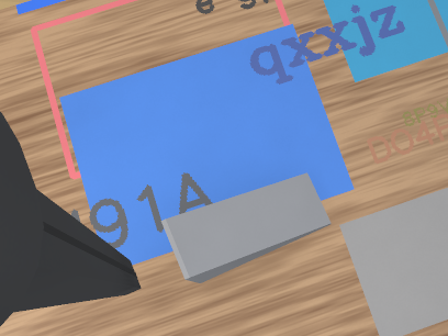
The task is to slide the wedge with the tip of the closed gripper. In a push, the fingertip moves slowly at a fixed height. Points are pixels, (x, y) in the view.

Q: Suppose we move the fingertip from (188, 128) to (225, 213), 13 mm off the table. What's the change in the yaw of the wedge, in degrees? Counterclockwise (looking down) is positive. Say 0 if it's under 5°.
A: 0

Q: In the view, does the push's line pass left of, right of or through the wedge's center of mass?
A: Through it

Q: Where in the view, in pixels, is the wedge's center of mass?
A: (234, 232)
